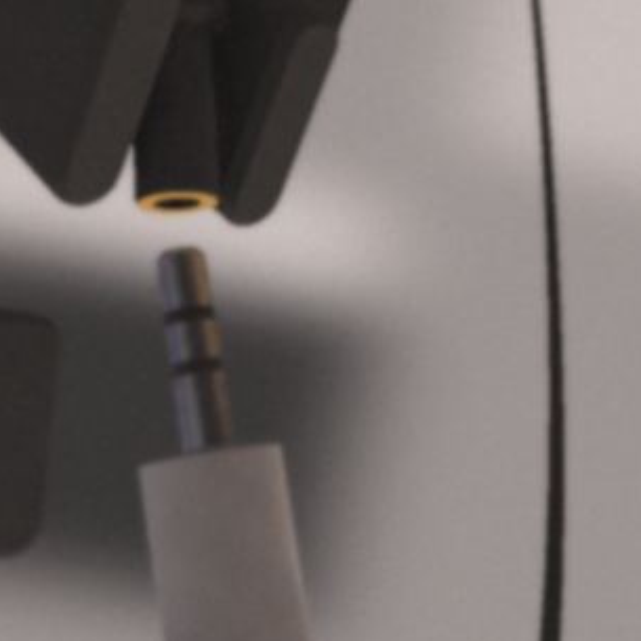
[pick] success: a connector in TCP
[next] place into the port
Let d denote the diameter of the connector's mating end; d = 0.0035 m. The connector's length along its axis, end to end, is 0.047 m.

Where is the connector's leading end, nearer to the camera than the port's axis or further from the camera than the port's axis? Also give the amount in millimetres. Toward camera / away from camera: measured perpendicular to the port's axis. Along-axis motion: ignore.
17.2 mm nearer

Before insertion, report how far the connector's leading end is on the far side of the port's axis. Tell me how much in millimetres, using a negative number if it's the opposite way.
-17.2

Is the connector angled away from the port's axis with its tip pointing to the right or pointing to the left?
Left

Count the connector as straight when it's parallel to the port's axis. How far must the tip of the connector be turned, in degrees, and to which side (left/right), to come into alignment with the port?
6 degrees, right
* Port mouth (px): [177, 203]
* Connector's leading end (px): [179, 250]
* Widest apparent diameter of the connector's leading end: 36 px
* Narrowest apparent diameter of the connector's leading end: 7 px
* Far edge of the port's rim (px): [177, 209]
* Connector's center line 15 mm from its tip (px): [212, 471]
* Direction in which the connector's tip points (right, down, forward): [-0.16, -0.95, 0.25]
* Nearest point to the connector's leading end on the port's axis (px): [181, 298]
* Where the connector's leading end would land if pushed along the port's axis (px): [174, 138]
